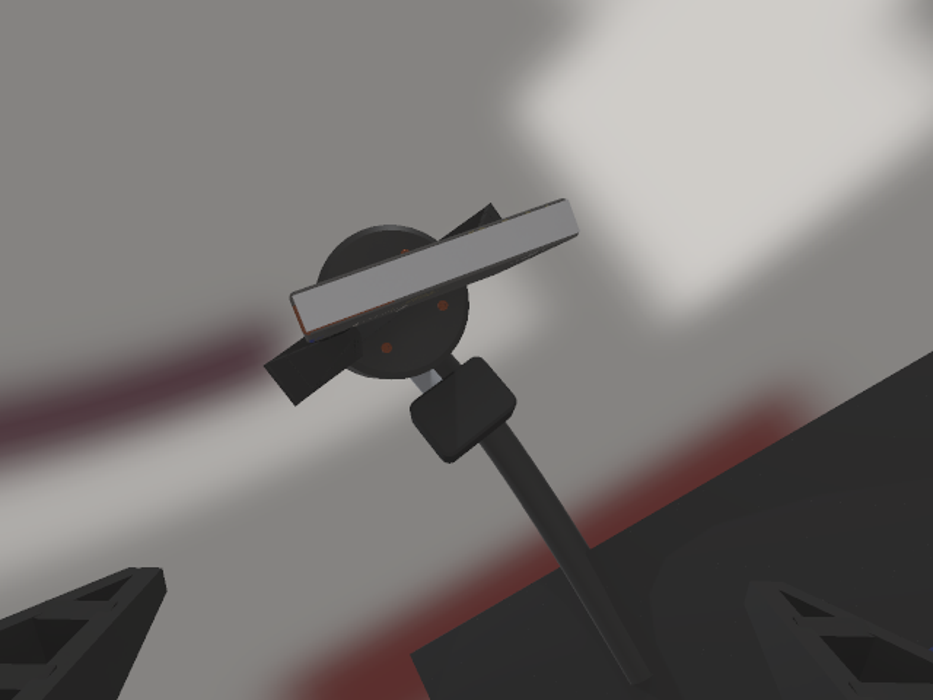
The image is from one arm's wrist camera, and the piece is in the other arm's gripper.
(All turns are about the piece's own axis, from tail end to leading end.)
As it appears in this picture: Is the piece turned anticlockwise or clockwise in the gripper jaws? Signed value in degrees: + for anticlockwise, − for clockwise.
-16
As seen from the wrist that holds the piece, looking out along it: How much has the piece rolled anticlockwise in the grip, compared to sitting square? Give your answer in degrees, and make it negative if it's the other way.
+16
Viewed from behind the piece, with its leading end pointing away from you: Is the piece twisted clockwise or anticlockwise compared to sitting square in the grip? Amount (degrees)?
16° anticlockwise
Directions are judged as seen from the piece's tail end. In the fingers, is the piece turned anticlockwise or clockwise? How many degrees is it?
16° anticlockwise
